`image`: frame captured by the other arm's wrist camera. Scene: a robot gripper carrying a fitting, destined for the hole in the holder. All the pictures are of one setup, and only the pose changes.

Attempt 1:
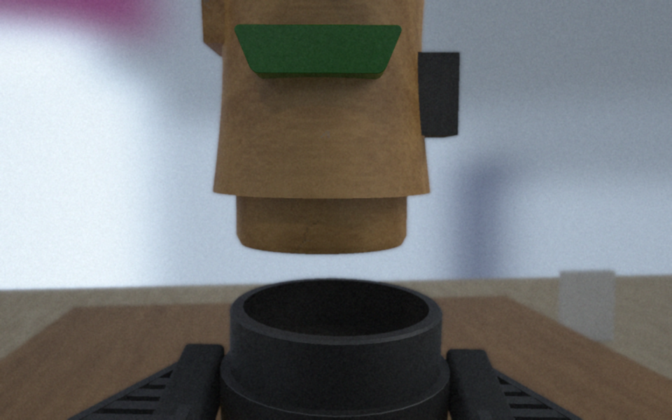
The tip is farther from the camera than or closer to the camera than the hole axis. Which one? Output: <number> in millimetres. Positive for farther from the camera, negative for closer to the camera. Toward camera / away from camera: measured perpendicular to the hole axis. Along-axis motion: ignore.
6
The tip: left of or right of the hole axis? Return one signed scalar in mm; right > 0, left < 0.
-2
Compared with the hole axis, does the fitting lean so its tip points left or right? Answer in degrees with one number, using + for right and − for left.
0.7
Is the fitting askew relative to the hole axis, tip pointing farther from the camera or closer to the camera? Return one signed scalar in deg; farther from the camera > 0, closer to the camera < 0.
-3.0
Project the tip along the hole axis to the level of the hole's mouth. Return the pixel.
(321, 292)
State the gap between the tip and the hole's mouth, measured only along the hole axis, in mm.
9

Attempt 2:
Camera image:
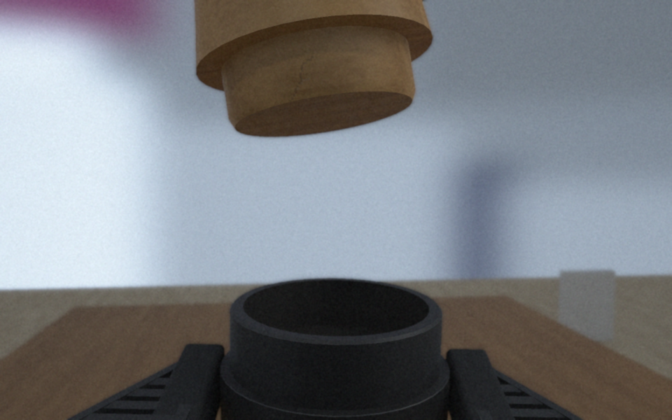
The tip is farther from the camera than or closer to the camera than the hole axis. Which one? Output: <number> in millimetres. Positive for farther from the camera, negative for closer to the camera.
-1
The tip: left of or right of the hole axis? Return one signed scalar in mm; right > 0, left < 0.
-2
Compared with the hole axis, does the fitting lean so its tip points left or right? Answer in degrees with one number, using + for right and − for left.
9.8
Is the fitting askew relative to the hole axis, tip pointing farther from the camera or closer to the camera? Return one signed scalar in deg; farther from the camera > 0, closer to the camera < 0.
-10.9
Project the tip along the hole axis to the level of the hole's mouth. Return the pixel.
(321, 304)
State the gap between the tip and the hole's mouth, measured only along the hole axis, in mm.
29
